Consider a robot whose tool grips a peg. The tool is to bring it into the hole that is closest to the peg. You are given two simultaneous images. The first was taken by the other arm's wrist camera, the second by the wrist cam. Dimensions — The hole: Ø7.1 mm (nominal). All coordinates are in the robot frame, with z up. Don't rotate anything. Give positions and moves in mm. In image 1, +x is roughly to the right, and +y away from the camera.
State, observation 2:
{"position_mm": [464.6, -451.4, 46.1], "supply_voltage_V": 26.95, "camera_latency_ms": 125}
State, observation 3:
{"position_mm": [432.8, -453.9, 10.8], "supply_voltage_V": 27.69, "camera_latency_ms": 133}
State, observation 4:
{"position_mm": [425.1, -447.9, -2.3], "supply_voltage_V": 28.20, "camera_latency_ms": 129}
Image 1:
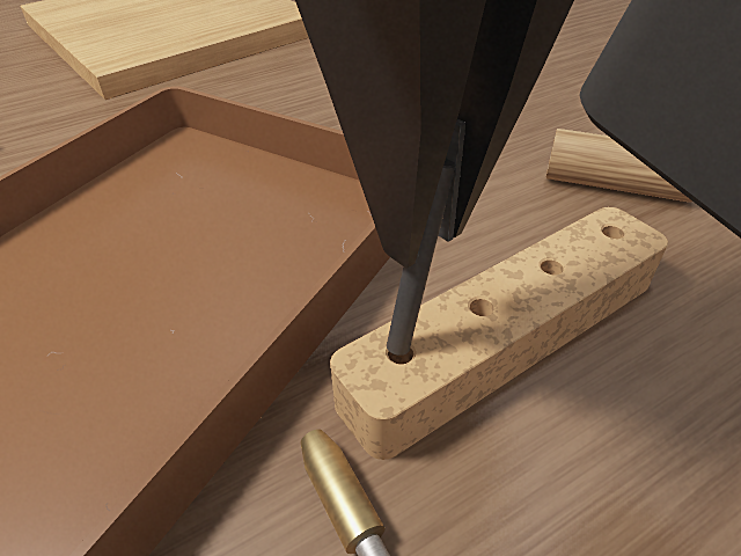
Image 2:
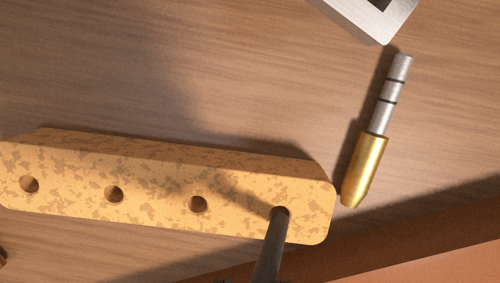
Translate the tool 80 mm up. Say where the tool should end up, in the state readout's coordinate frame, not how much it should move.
[425.1, -447.9, 77.7]

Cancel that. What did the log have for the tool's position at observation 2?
[464.6, -451.4, 46.1]
